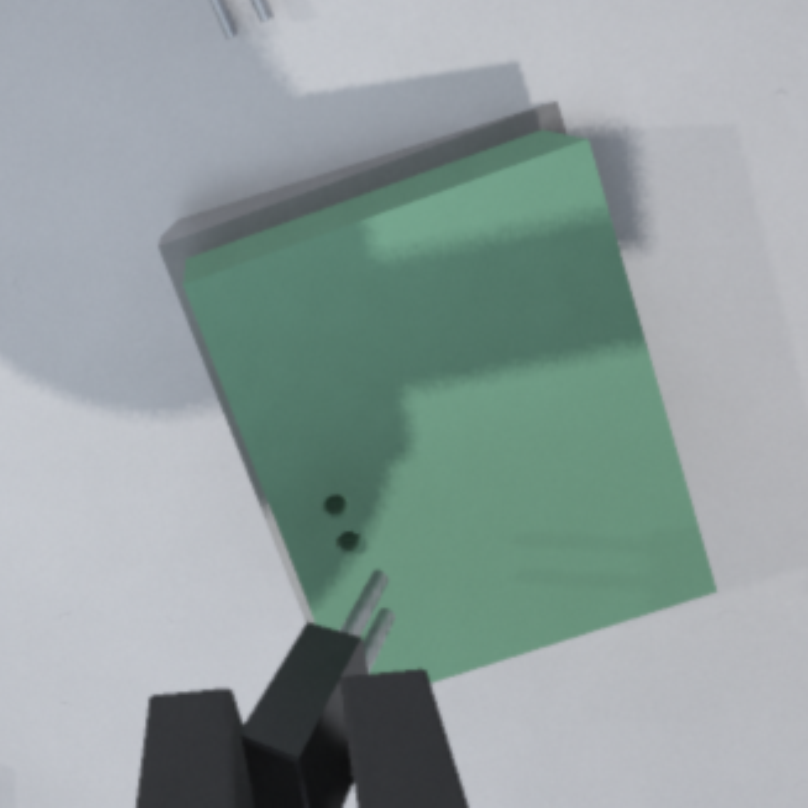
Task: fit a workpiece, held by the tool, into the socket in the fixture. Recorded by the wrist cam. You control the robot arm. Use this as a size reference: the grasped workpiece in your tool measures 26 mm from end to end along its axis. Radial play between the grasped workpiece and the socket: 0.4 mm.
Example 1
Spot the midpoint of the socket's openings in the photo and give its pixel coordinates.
[342, 524]

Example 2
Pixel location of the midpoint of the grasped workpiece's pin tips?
[383, 596]

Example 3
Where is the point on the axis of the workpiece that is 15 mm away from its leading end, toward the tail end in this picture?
[330, 698]

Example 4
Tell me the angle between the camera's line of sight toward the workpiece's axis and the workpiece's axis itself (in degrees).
47 degrees

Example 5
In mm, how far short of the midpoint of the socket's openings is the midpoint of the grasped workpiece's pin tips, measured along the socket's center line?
7 mm

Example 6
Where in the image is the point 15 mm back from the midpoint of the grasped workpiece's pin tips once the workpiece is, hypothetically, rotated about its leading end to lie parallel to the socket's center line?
[417, 698]

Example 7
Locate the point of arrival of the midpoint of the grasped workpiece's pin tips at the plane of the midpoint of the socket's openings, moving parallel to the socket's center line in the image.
[371, 559]

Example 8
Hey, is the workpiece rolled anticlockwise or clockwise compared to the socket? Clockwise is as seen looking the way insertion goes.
clockwise

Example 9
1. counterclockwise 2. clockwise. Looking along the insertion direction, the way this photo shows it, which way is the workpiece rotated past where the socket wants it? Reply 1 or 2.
2

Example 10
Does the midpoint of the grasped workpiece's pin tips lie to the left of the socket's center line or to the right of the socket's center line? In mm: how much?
right, 2 mm

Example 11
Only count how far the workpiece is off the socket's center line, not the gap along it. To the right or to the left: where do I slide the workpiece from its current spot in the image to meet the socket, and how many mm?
To the left, 2 mm

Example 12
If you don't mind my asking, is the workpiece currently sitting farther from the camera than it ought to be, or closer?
farther

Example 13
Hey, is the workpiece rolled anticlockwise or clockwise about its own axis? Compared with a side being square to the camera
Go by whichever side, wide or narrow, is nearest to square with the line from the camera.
anticlockwise

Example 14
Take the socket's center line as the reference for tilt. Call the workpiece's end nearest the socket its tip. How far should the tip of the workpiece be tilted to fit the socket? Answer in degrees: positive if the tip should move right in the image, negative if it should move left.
-33°

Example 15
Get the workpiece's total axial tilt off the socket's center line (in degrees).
33 degrees
